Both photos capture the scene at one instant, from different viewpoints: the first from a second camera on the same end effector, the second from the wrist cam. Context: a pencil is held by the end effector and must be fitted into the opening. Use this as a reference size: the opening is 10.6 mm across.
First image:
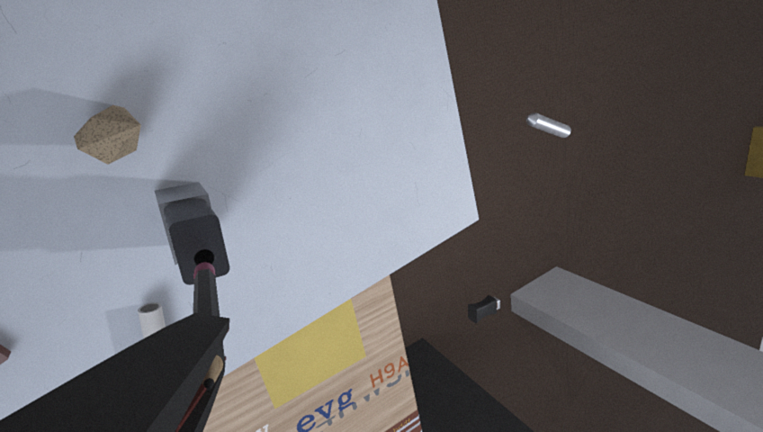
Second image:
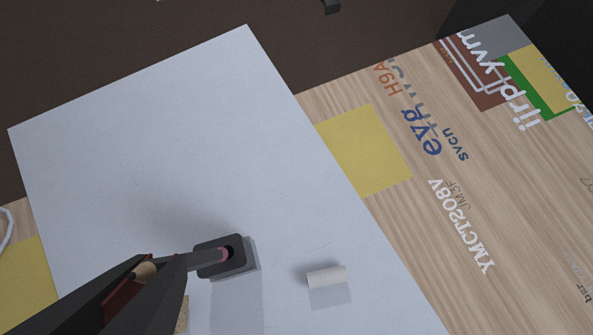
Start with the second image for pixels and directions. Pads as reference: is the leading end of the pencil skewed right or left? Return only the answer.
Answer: right

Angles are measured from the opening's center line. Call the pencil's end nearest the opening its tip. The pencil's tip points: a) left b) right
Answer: b

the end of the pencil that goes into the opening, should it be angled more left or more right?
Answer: left

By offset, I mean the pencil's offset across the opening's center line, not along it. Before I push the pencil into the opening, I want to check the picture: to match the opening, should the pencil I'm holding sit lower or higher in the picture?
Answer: higher

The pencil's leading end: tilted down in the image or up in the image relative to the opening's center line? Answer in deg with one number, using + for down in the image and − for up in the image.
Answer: -8

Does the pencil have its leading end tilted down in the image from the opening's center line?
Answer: no
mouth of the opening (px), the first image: (204, 258)
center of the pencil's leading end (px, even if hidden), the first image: (204, 271)
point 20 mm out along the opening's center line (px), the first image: (210, 272)
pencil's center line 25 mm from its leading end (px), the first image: (205, 287)
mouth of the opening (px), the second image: (226, 252)
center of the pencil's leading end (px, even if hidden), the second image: (221, 254)
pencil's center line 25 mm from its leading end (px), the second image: (209, 257)
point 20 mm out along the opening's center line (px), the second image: (220, 250)
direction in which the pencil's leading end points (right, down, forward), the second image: [0.08, 0.19, 0.98]
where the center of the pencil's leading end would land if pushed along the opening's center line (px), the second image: (226, 255)
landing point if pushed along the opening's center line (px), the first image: (199, 259)

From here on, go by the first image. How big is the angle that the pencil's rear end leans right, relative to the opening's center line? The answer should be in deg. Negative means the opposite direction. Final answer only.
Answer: -5

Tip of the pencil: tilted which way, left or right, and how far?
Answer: 5° to the right

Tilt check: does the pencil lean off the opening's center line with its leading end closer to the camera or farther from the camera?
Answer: farther

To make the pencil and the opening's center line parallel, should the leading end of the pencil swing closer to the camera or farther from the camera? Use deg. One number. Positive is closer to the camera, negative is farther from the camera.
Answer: +7
